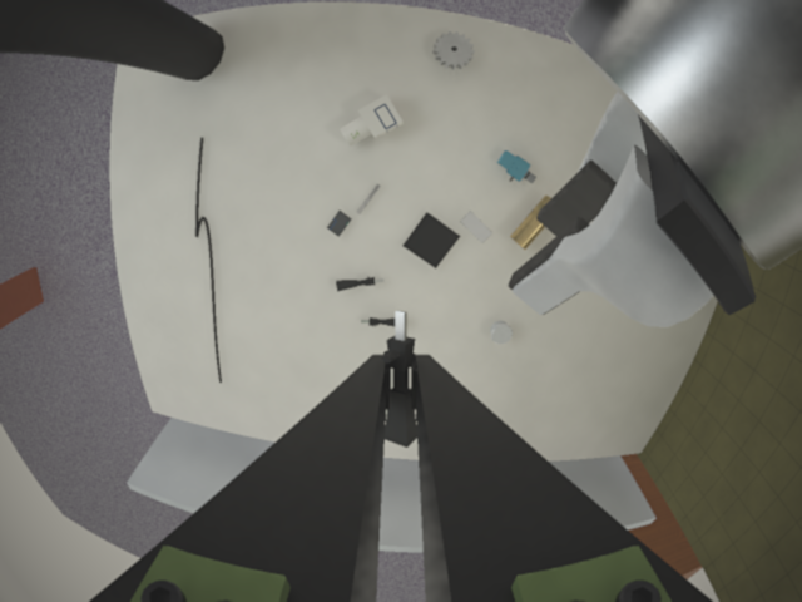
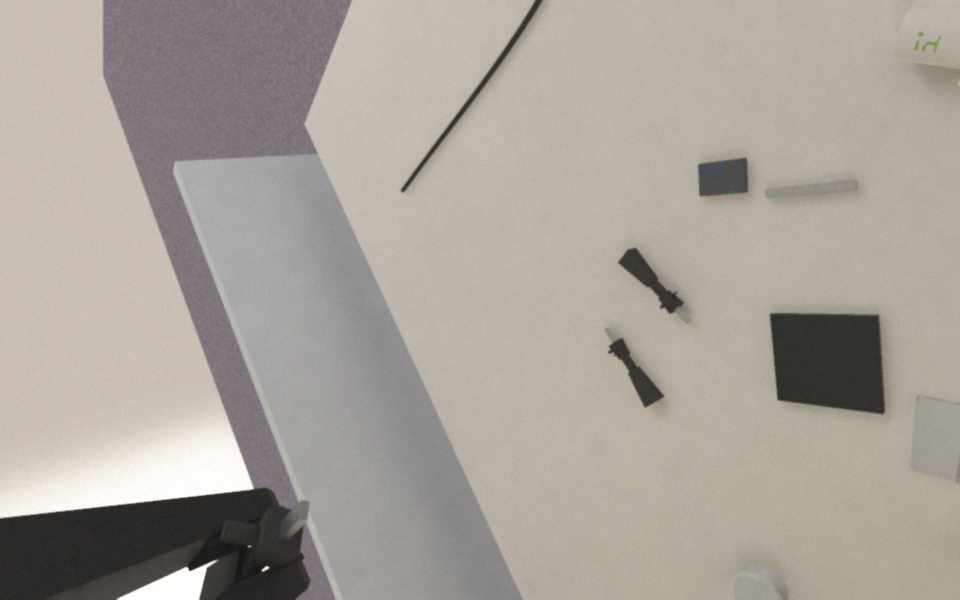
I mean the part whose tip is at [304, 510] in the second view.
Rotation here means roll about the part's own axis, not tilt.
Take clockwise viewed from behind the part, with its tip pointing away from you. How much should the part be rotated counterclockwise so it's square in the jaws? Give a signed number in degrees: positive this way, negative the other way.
-32
